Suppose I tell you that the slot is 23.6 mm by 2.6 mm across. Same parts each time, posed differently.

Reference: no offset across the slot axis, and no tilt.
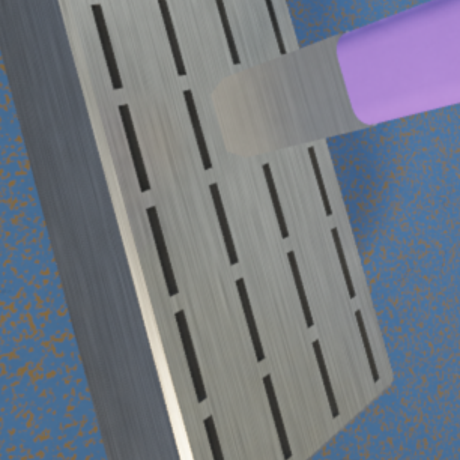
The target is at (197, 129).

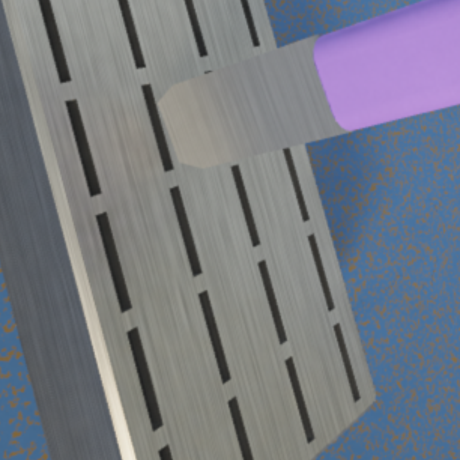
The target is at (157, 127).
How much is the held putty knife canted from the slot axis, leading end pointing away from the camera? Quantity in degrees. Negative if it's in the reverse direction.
-8
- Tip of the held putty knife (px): (169, 132)
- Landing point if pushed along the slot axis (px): (159, 135)
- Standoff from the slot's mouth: 5.0 mm

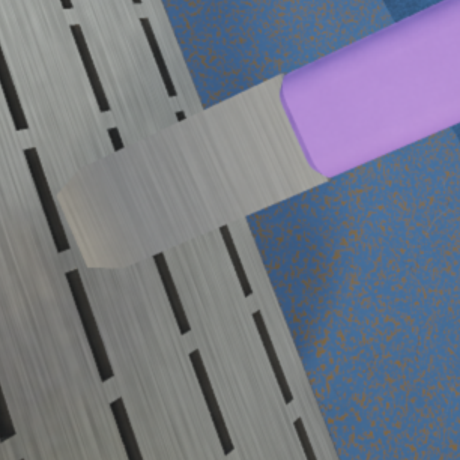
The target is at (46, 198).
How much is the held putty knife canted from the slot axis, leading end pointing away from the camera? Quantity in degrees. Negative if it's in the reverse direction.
-19
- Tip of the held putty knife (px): (73, 230)
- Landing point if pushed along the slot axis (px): (59, 238)
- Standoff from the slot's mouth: 6.5 mm

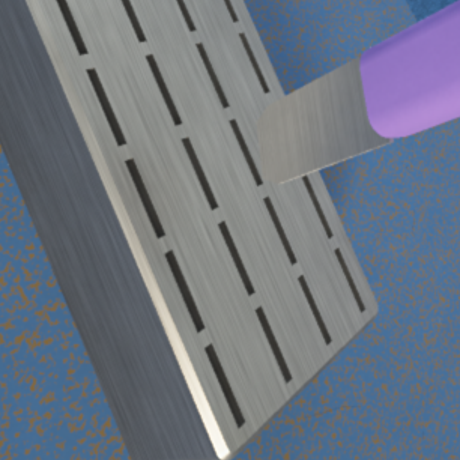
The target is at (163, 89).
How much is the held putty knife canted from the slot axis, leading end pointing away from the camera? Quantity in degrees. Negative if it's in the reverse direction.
9
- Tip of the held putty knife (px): (260, 150)
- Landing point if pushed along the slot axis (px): (208, 173)
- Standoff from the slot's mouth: 25.4 mm

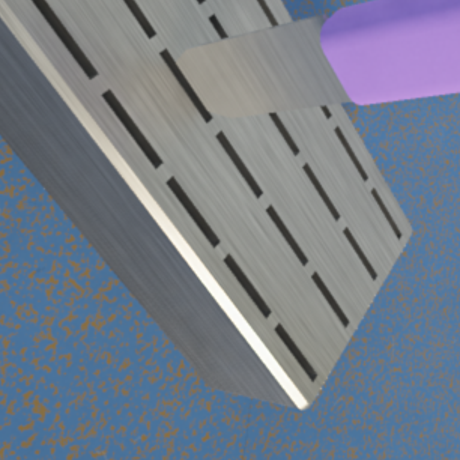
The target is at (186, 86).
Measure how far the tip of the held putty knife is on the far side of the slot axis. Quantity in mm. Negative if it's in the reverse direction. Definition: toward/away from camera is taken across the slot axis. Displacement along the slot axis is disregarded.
0.2
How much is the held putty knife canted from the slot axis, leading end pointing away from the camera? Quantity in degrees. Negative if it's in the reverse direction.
0
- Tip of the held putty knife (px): (192, 86)
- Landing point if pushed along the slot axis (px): (187, 87)
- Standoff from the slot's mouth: 2.3 mm

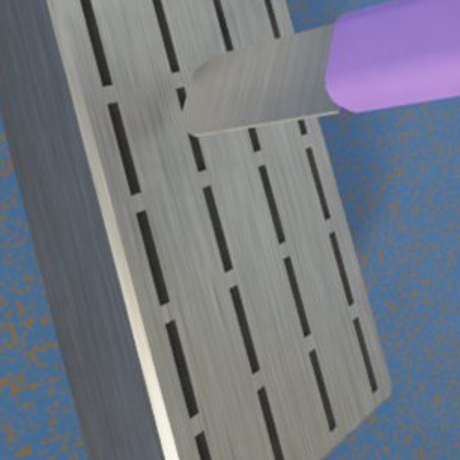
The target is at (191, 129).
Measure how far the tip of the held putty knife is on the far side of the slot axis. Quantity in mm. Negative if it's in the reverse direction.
-1.6
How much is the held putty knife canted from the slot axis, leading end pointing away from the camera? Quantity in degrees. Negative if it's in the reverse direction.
-3
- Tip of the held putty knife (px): (186, 99)
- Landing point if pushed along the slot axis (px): (177, 102)
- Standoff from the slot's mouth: 4.8 mm

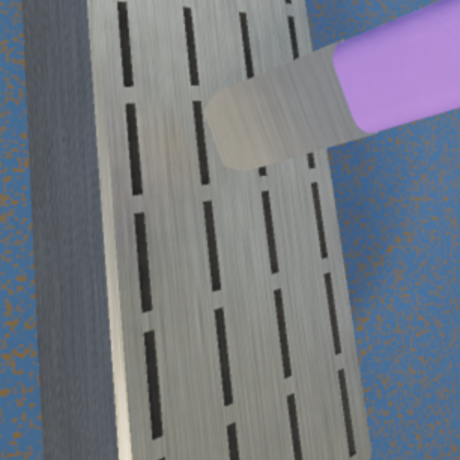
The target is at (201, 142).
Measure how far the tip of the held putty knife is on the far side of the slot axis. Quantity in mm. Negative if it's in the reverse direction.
0.0
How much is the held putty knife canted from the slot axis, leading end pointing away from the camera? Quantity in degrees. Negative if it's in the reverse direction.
-1
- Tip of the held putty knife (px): (214, 137)
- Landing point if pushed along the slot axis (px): (201, 142)
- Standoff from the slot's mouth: 6.7 mm

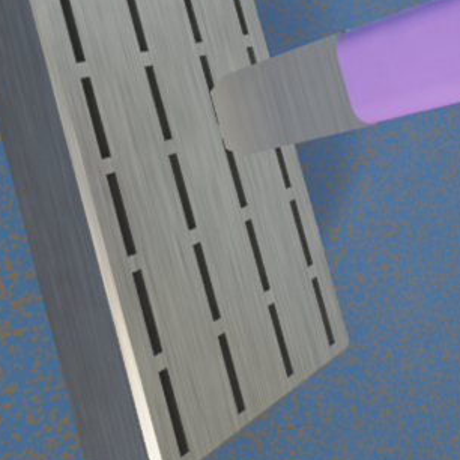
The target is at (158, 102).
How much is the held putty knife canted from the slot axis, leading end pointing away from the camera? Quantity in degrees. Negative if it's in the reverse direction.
0
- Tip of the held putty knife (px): (218, 120)
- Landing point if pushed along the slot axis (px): (166, 136)
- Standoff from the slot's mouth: 28.4 mm
